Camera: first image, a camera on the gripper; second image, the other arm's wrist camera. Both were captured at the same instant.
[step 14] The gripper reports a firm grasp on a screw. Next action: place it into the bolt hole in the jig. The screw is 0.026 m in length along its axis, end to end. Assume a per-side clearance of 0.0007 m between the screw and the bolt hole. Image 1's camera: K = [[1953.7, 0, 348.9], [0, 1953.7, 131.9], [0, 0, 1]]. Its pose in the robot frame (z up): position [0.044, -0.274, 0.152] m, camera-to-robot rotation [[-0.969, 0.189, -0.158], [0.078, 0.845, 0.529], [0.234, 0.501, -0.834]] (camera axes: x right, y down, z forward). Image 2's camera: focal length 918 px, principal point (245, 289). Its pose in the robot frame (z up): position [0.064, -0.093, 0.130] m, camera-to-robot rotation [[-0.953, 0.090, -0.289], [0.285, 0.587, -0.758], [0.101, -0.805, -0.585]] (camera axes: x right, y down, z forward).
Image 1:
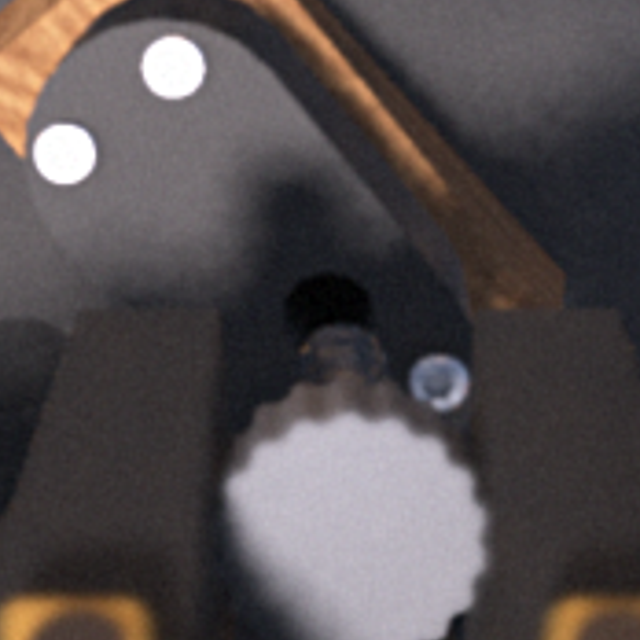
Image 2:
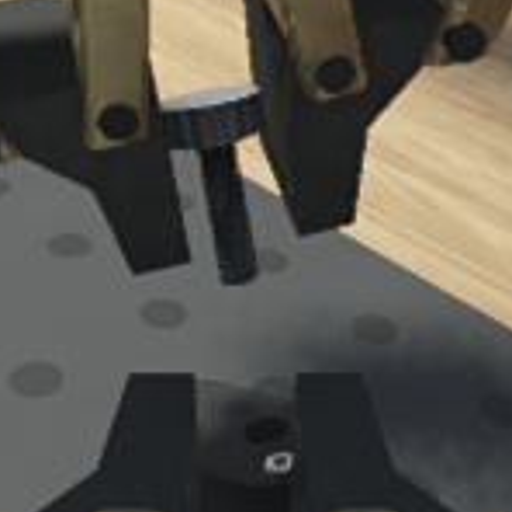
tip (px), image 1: (342, 367)
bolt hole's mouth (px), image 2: (265, 430)
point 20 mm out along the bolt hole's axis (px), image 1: (325, 415)
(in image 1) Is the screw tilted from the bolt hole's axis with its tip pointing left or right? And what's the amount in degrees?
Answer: left, 1°
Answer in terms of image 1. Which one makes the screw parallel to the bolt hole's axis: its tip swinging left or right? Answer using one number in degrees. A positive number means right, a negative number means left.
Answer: +1
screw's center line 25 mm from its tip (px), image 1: (350, 533)
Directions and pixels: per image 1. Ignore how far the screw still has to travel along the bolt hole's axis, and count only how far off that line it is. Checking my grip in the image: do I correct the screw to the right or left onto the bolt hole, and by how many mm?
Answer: Left, 1.1 mm
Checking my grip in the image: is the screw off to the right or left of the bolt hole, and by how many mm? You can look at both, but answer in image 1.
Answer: Right, 1.1 mm
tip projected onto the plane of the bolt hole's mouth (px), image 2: (267, 414)
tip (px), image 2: (240, 278)
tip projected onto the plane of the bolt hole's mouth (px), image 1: (343, 264)
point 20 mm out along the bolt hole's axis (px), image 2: (240, 306)
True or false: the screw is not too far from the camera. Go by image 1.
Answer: True
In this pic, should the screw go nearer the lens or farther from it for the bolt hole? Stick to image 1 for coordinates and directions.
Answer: Farther
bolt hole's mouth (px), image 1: (328, 317)
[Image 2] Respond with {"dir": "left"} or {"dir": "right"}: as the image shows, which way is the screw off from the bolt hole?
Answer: {"dir": "right"}
